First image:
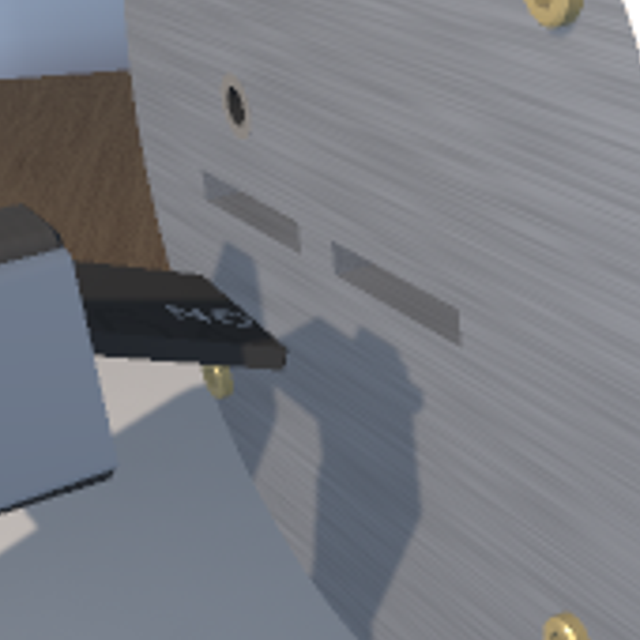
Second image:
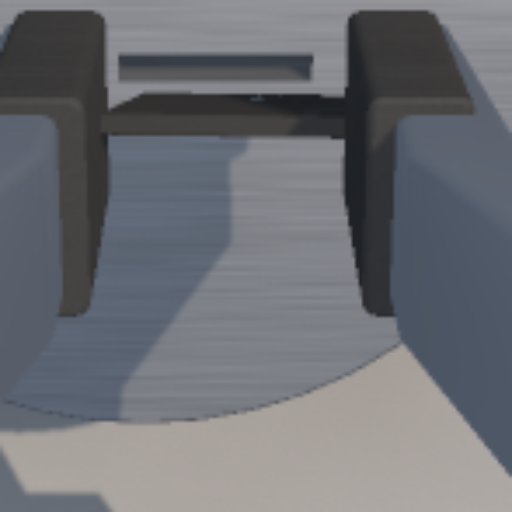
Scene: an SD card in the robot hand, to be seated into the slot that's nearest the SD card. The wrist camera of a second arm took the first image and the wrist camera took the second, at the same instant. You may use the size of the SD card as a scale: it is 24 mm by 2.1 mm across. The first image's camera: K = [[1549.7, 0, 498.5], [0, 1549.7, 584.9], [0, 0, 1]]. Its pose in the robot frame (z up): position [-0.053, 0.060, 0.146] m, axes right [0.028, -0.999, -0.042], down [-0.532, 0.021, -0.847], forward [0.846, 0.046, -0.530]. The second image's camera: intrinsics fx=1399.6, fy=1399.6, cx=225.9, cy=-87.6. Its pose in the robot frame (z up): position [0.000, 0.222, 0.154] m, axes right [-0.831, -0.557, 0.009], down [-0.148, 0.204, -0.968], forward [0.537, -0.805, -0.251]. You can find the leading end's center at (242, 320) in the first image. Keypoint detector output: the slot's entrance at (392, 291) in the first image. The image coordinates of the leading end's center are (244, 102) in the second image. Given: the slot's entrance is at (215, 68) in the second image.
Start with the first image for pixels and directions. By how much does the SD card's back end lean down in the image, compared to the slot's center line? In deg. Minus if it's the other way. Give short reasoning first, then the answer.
Leading end at (242, 320)
10 mm back along its center line: (140, 310)
If it were straight, that would be at (144, 346)
The difference has a component of 36.4 px up in the image
At about 11.07 px/mm, that's 36.4 / 11.07 = 3.3 mm
Its back end leans asin(3.3 / 10) = 19° that way, so its leading end points down in the image
Final answer: -19
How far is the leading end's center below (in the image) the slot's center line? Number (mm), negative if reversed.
-1.2
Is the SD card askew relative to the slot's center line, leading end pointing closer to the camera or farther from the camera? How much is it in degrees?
1° farther
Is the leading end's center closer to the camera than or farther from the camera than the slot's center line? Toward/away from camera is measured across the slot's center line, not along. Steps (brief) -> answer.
The first image: leading end at (242, 320), slot at (392, 291)
The second image: leading end at (244, 102), slot at (215, 68)
Let g be the gap along the axis, d the offset away from the first image's camera, and s the offset downward in the first image
s ≈ -1.2 mm
In the first image it looks 14.6 mm out along the axis: 0.89 g + 0.45 d = 14.6
In the second image it looks 3.2 mm across the axis (right is positive): -0.94 d + 0.34 s = 3.2
Solving: g = 18.3 mm, d = -3.8 mm
Final answer: Closer
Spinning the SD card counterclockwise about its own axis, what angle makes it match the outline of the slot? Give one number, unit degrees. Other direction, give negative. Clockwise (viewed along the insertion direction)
-1
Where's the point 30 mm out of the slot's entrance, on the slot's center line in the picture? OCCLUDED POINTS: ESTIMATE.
(119, 367)
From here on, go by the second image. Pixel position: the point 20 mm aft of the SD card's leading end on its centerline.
(231, 116)
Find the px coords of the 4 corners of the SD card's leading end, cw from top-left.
(144, 92), (344, 95), (344, 112), (144, 110)
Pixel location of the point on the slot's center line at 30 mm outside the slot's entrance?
(220, 164)
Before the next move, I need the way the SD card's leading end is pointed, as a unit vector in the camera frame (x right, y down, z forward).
[0.08, 0.06, 0.99]
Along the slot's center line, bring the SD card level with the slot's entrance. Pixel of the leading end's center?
(238, 49)
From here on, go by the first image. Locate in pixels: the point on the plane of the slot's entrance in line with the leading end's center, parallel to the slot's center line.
(406, 275)
